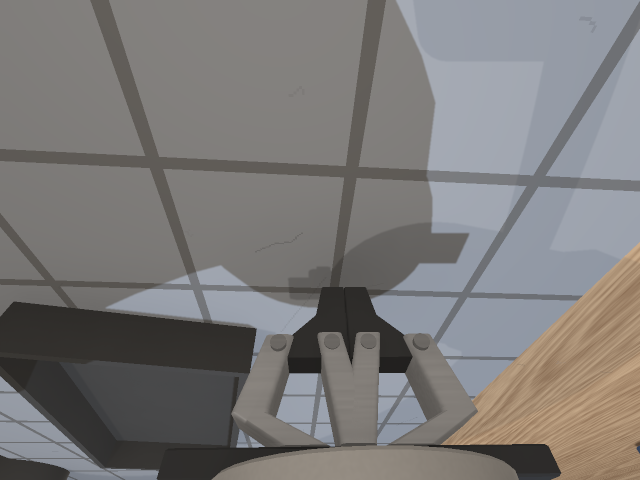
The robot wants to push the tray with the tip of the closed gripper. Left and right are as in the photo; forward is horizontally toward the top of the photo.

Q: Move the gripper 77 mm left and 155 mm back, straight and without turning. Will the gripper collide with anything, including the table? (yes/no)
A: yes

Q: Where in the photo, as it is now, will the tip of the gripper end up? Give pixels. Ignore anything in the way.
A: (220, 433)

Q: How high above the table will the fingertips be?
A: 10 mm
